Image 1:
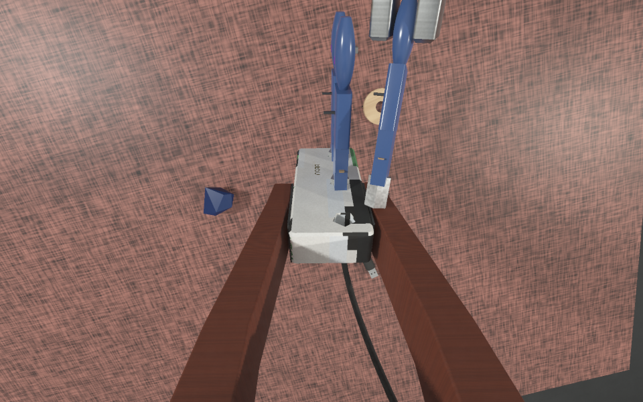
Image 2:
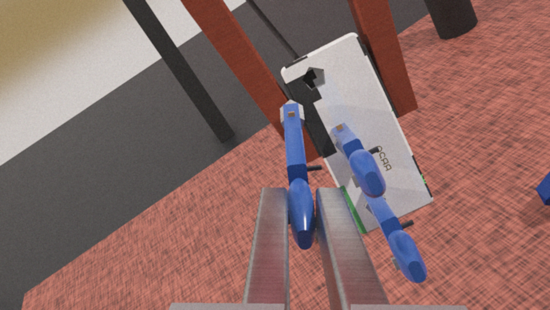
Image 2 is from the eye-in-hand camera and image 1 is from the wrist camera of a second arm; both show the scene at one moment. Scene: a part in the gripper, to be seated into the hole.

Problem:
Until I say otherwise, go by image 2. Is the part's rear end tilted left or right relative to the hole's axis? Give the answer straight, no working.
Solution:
Right

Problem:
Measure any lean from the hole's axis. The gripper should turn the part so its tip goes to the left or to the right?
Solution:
So the tip goes to the right.

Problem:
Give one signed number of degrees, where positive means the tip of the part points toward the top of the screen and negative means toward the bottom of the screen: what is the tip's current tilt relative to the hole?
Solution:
20.0

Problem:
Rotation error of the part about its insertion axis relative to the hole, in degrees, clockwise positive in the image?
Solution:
+19.5

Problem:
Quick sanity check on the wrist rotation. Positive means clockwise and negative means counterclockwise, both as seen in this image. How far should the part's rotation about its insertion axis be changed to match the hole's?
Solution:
-19.5°

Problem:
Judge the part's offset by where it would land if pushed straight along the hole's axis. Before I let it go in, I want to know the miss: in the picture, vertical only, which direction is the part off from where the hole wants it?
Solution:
Down

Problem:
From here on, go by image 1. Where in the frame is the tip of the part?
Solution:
(375, 205)

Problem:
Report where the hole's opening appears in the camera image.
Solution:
(344, 218)

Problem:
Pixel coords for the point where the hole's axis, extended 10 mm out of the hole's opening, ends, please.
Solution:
(345, 200)

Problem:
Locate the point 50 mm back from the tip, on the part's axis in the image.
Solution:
(394, 93)

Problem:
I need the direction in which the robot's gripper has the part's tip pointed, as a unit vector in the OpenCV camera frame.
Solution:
[-0.11, 0.96, 0.27]

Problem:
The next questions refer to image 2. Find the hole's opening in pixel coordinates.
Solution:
(314, 78)

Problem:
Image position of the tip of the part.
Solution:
(291, 109)

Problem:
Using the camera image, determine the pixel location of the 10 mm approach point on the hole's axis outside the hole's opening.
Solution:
(315, 79)

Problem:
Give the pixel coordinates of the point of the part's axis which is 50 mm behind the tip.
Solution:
(297, 171)

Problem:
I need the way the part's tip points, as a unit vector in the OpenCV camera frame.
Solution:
[-0.02, -0.51, 0.86]

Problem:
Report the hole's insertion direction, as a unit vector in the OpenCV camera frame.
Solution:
[0.02, -0.18, 0.98]

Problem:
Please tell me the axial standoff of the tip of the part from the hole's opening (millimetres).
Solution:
1 mm

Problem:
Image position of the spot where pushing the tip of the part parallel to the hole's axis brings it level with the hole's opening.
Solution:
(291, 109)

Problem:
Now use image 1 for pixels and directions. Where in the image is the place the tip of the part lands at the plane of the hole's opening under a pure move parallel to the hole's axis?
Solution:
(374, 208)

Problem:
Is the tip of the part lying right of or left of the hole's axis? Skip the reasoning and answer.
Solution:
Right

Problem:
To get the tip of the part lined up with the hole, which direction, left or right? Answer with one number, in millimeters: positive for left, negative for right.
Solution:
+13
